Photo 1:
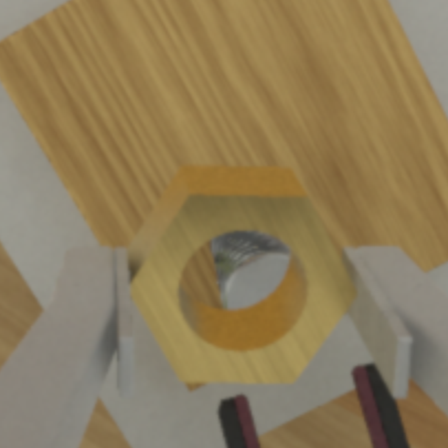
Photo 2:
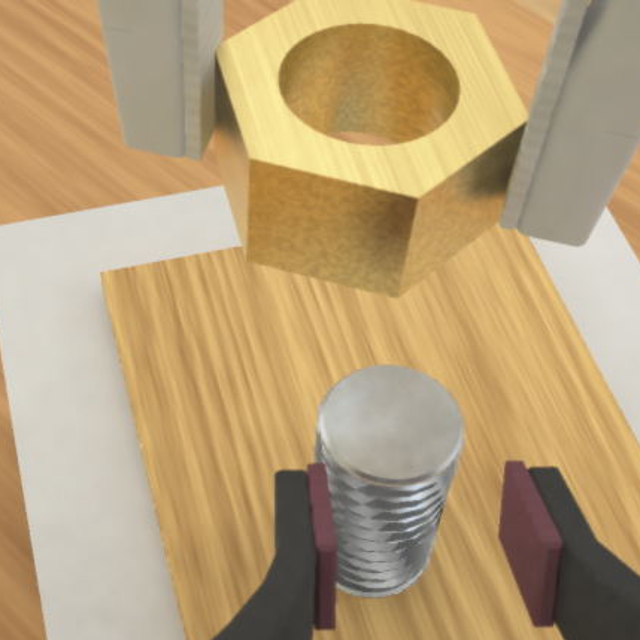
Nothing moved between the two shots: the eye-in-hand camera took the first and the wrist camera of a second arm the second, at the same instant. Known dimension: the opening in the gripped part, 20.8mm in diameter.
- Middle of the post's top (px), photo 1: [272, 300]
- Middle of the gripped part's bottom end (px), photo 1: [230, 254]
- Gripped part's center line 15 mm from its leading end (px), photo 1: [241, 287]
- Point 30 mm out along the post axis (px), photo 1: [294, 368]
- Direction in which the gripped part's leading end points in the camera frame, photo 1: [0.00, -0.30, 0.95]
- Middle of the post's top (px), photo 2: [391, 420]
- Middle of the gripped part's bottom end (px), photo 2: [353, 188]
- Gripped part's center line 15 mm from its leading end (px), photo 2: [367, 95]
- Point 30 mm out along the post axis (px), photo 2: [420, 270]
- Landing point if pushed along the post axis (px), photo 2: [341, 302]
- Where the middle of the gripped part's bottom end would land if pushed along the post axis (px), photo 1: [220, 214]
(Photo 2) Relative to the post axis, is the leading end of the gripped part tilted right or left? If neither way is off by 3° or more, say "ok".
ok
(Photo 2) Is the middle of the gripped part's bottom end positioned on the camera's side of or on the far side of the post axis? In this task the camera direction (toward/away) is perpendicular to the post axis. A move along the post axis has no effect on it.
Far side
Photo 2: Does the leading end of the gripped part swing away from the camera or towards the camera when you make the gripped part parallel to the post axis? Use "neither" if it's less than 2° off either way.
neither
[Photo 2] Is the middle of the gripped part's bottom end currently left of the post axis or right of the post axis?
Left
